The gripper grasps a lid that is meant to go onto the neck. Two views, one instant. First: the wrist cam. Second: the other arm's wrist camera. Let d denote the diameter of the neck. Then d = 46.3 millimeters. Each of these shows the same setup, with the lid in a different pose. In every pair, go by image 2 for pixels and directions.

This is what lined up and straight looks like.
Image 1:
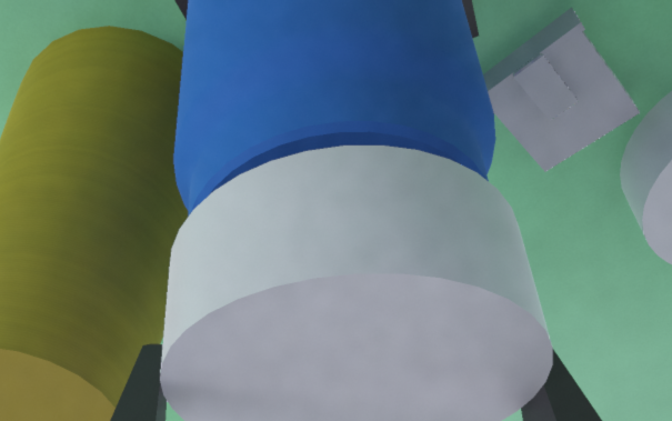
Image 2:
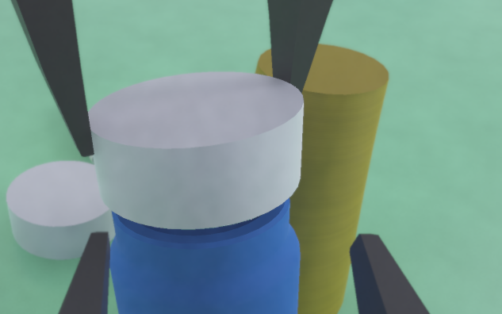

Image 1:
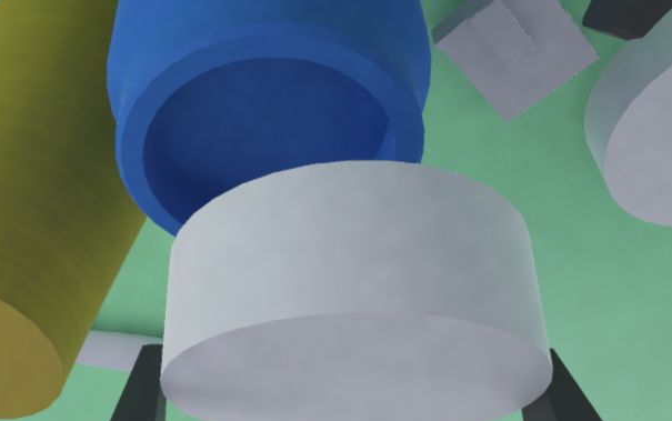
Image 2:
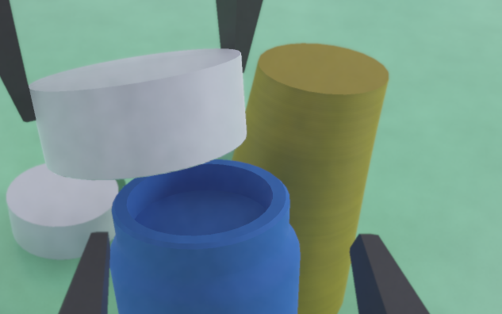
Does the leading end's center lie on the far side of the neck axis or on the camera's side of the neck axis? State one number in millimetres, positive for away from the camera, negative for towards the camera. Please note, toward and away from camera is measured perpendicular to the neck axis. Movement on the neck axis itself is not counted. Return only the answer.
2.6
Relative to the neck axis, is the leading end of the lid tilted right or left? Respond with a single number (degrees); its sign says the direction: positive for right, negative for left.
1.8
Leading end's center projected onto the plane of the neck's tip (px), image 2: (151, 195)

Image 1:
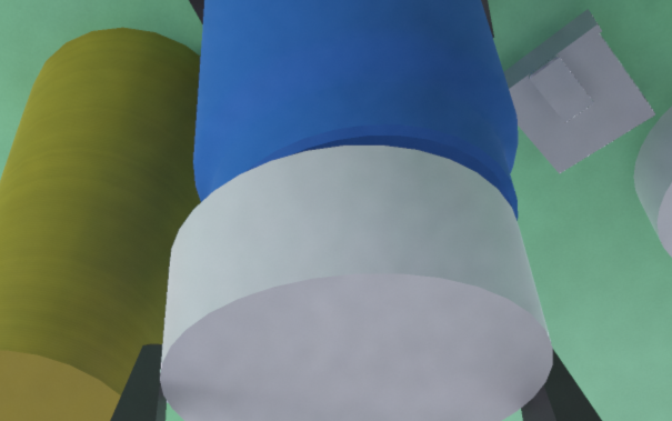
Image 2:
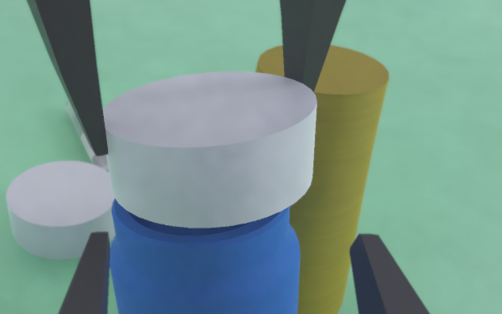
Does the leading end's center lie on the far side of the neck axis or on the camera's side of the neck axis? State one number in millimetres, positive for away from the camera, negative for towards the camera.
1.2
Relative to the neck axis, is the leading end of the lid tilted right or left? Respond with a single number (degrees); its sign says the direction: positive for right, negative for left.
0.0
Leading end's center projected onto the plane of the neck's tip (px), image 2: (209, 192)

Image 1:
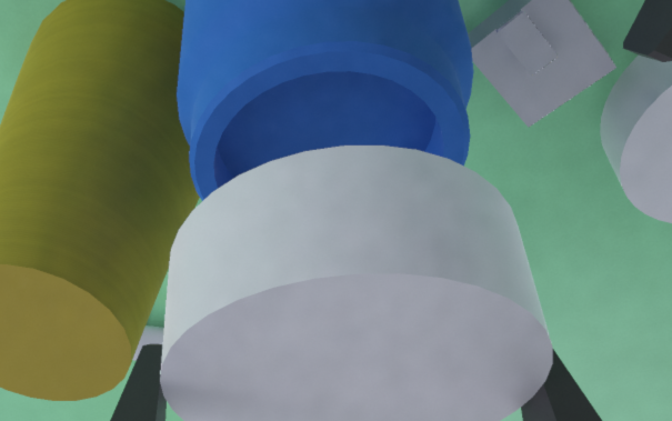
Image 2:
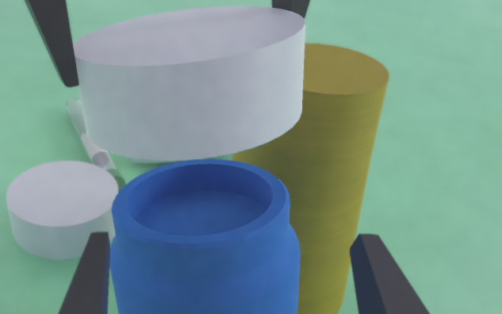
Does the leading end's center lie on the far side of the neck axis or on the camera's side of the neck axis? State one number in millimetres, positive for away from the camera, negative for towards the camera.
-0.3
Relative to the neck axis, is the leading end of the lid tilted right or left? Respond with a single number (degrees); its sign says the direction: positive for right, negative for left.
0.3
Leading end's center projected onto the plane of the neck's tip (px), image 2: (196, 196)

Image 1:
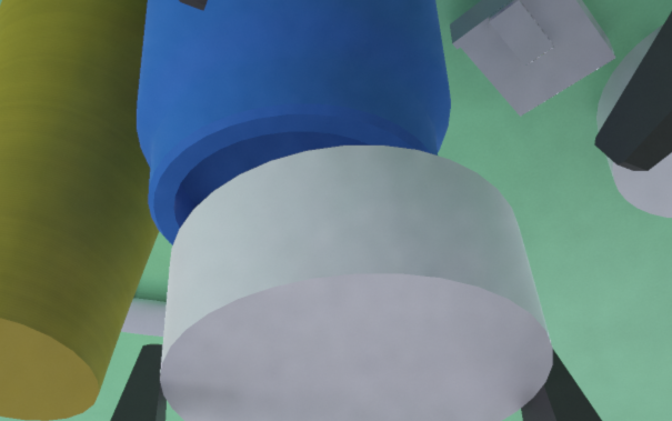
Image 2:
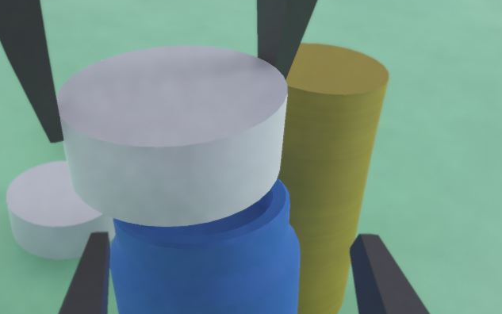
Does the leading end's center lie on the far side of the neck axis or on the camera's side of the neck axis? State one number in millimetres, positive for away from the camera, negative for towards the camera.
-3.9
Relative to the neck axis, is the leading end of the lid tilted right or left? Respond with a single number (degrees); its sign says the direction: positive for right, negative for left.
-2.4
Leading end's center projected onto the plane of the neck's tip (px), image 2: (177, 205)
